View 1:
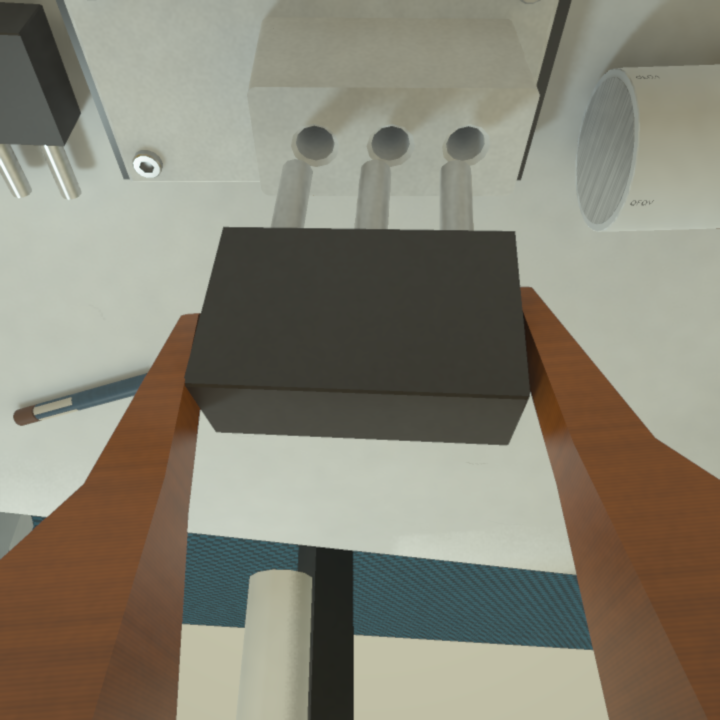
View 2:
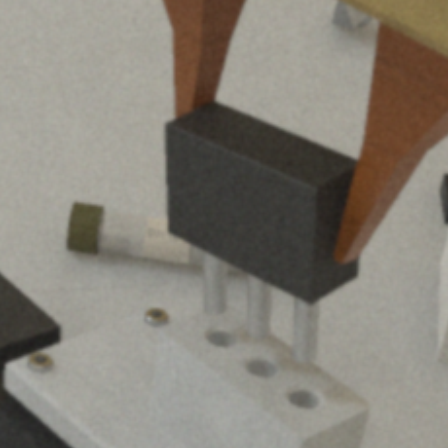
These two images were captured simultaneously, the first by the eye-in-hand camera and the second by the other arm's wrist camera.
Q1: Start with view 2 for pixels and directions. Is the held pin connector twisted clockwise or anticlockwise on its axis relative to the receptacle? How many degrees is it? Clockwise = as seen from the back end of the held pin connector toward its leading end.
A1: Anticlockwise, 4 degrees
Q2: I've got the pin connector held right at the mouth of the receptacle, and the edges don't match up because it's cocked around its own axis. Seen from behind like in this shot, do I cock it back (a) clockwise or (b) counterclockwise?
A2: a
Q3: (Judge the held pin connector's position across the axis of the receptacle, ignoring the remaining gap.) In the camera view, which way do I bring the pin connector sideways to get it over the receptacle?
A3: To the right
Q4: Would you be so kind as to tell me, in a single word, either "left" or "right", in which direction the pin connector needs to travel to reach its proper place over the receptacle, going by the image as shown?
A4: right
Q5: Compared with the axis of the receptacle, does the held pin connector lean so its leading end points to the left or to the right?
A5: Right
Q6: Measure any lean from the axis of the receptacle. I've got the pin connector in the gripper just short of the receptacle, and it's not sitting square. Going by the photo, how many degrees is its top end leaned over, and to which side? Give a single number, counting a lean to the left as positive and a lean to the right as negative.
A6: 7°
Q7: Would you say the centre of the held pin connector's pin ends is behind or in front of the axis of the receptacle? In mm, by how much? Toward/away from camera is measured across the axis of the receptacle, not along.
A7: Behind, 2 mm
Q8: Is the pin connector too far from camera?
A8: Yes
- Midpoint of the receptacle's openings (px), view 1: [390, 146]
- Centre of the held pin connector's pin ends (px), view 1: [375, 172]
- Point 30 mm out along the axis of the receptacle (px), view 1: [401, 283]
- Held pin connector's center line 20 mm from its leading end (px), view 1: [367, 275]
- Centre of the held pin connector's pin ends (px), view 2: [258, 331]
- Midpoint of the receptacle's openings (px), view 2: [262, 366]
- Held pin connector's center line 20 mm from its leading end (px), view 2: [260, 243]
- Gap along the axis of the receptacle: 7 mm
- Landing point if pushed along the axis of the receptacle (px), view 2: [253, 359]
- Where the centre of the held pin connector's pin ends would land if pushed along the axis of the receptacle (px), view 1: [374, 146]
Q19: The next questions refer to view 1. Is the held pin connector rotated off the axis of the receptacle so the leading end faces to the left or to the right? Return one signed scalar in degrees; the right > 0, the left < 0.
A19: 5
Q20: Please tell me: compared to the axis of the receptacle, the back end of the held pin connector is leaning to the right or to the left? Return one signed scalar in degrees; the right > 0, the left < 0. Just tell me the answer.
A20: -5
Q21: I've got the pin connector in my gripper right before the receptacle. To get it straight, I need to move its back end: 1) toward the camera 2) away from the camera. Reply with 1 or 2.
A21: 1
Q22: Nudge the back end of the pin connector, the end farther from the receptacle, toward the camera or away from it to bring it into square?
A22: Toward the camera
